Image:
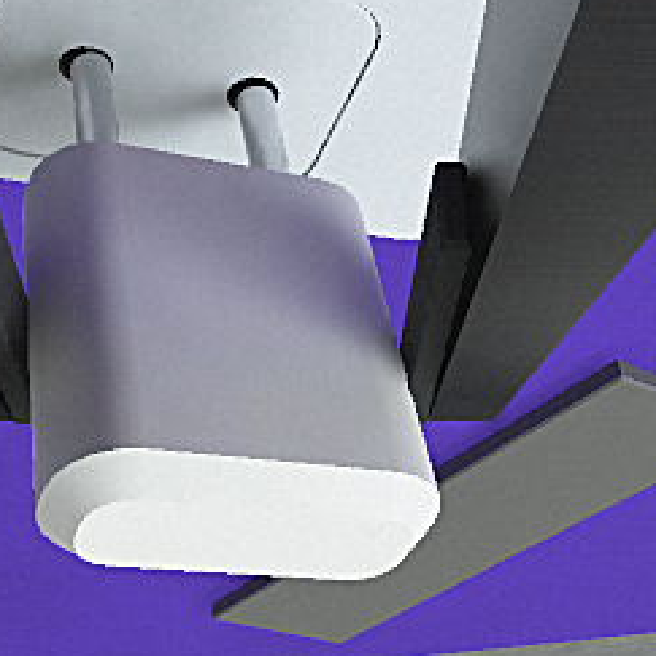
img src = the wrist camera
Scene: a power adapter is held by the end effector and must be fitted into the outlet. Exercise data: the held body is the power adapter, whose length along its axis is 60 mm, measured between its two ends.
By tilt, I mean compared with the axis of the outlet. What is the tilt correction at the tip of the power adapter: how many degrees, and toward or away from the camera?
8.5° toward the camera
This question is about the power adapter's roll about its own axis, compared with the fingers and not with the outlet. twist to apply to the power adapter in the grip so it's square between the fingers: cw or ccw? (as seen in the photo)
ccw
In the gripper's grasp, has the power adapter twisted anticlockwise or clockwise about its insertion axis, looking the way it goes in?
Clockwise
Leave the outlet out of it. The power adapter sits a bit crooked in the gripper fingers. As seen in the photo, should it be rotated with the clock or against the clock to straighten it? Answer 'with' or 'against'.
against
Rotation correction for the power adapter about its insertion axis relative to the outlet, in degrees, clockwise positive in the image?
-3.1
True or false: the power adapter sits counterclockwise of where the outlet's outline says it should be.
False.
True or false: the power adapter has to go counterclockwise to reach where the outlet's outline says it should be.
True.
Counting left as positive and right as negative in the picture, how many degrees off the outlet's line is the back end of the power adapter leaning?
-4.9°
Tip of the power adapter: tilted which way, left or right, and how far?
4.9° to the left
